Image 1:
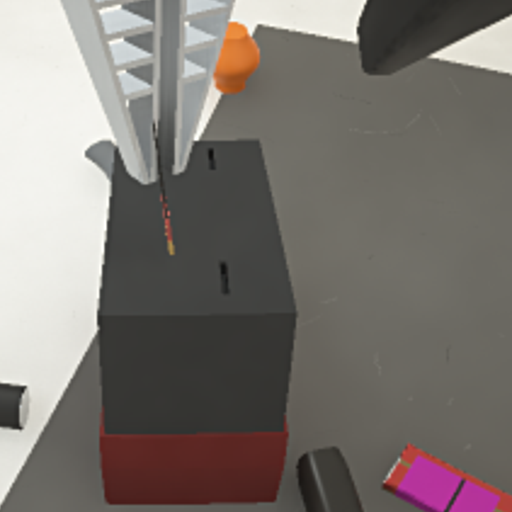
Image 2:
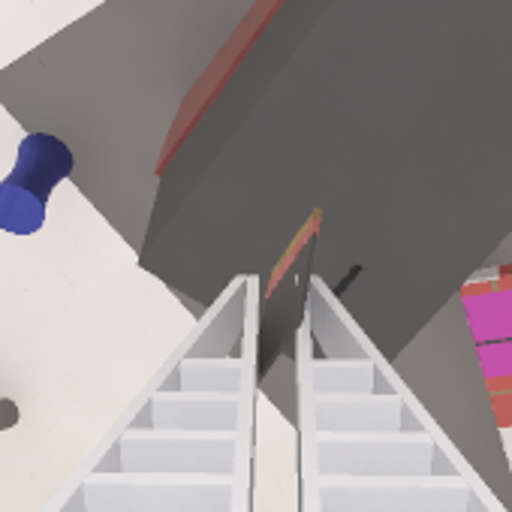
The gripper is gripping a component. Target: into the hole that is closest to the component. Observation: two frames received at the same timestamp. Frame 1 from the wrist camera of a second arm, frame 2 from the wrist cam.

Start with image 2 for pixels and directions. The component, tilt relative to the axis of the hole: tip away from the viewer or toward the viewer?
away

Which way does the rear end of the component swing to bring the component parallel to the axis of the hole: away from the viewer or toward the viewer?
away

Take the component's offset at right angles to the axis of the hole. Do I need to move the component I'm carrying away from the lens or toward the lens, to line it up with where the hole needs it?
I need to move it away from the lens.

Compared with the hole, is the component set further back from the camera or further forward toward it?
Further forward

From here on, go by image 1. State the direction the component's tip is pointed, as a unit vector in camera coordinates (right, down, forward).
[0.15, 0.90, 0.41]

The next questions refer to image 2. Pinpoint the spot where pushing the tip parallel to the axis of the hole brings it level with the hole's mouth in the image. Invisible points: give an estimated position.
[296, 222]

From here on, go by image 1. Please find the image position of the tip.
[169, 239]

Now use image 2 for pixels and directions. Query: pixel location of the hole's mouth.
[334, 295]

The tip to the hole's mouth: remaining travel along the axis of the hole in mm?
7 mm

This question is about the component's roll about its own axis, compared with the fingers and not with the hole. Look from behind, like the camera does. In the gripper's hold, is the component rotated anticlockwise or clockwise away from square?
It's rotated clockwise by 31 degrees.

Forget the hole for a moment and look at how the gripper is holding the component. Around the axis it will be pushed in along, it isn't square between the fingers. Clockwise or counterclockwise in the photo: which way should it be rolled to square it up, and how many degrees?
counterclockwise, 31 degrees

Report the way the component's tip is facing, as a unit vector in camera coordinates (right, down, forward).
[0.10, -0.40, 0.91]

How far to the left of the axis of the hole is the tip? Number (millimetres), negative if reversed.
6

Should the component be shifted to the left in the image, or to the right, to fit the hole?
It should be shifted to the right.

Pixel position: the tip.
[296, 241]

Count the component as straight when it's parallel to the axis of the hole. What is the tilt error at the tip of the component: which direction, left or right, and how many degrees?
Right, 5°

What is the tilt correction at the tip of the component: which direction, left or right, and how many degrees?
Left, 5°

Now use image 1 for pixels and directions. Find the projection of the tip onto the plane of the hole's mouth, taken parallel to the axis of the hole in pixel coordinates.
[169, 261]

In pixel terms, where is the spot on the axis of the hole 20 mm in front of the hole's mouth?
[226, 210]

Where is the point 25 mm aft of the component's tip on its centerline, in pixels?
[157, 154]

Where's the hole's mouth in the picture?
[224, 277]

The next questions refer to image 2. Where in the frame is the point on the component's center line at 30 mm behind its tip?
[278, 329]

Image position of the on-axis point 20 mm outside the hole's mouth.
[340, 359]

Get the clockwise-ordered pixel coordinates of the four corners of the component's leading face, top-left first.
[316, 206], [321, 210], [277, 274], [272, 271]
